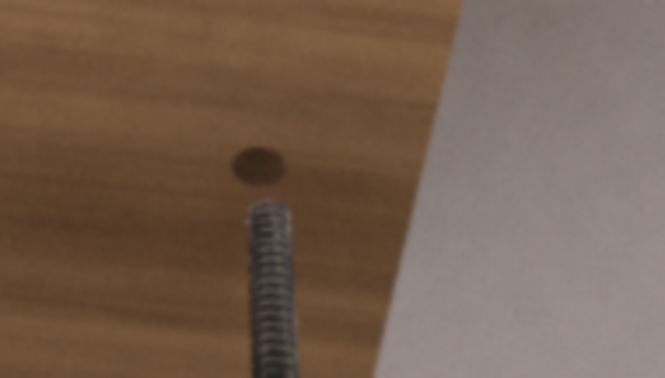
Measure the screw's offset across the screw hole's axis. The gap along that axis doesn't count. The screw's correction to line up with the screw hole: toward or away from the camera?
Toward
